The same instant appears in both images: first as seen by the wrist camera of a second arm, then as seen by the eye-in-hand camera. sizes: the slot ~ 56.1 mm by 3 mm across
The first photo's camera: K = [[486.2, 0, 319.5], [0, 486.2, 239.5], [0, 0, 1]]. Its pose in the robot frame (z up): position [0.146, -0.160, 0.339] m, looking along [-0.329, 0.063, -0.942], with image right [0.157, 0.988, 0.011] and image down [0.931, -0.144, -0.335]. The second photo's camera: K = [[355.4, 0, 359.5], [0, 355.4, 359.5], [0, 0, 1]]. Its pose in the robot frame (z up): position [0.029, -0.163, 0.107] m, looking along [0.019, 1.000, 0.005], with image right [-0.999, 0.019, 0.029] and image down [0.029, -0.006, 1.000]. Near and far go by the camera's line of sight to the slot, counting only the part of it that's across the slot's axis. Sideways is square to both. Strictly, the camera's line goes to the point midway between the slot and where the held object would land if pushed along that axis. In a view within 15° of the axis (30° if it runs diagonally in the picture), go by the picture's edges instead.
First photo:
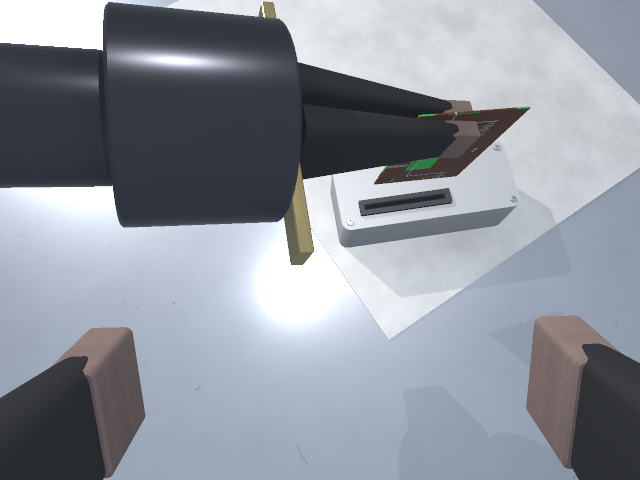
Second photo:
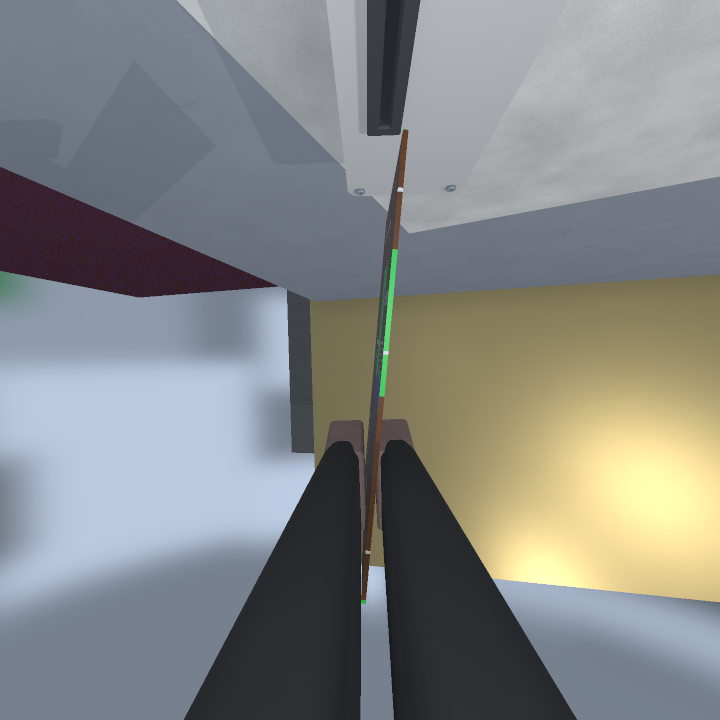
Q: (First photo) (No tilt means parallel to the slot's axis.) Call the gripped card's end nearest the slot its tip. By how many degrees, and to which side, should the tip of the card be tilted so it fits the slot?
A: 8° to the right
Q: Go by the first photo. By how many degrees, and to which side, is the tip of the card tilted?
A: 8° to the left
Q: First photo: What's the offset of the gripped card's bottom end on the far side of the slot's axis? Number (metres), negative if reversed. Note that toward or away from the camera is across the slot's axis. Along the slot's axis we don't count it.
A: 0.0003
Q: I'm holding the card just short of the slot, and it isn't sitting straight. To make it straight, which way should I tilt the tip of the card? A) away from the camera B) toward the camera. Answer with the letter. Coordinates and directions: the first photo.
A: B
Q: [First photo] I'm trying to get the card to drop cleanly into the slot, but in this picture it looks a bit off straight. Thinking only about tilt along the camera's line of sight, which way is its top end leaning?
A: Toward the camera
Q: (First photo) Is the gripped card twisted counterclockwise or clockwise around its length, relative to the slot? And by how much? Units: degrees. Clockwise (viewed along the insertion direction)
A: 0°
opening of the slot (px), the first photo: (405, 201)
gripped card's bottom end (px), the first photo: (415, 179)
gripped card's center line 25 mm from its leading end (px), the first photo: (429, 164)
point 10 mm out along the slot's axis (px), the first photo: (408, 195)
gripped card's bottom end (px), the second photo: (393, 189)
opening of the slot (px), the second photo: (390, 52)
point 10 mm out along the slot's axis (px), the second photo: (391, 93)
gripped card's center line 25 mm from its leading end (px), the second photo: (384, 293)
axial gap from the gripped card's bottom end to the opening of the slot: 0.0325 m
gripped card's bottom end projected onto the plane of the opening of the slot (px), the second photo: (390, 53)
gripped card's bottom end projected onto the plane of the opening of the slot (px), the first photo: (406, 201)
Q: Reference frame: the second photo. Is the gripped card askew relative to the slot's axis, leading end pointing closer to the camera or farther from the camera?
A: closer
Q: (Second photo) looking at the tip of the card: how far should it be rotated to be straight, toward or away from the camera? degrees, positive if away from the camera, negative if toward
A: +5°
